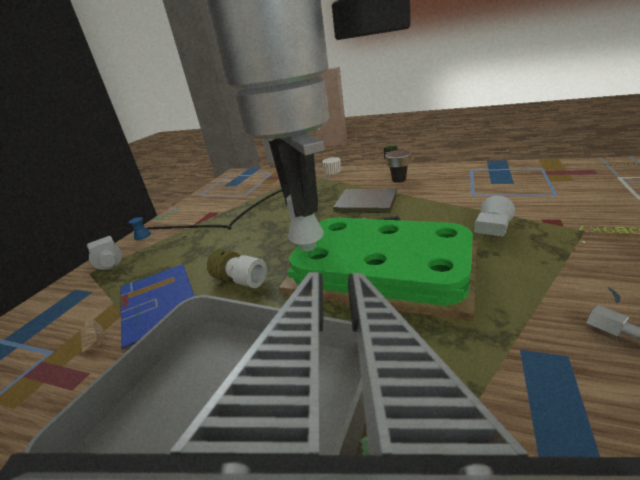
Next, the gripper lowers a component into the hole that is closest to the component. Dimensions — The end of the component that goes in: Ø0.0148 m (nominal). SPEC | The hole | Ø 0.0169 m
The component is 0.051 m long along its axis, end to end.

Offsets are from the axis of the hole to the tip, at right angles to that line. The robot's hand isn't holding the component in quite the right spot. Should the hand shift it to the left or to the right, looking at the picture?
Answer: It should shift it to the right.

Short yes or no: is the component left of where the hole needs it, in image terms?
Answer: Yes

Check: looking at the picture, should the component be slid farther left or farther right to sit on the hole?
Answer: Farther right

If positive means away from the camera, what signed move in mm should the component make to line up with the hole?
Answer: -11.3 mm
